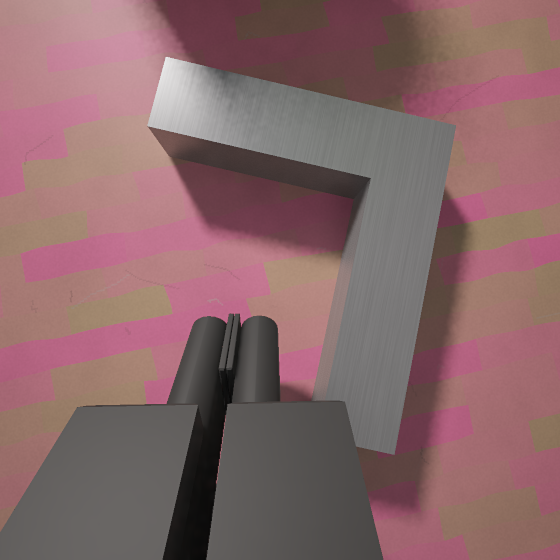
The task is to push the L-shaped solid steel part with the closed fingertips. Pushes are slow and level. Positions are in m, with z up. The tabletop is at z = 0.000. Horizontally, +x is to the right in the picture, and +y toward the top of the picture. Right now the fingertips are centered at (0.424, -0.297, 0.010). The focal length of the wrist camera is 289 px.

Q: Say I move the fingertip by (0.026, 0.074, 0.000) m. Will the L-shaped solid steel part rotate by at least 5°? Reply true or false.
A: true

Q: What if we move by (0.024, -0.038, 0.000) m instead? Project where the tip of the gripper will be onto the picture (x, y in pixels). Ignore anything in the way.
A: (316, 473)

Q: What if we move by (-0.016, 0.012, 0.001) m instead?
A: (181, 302)

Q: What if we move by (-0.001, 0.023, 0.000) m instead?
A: (235, 266)
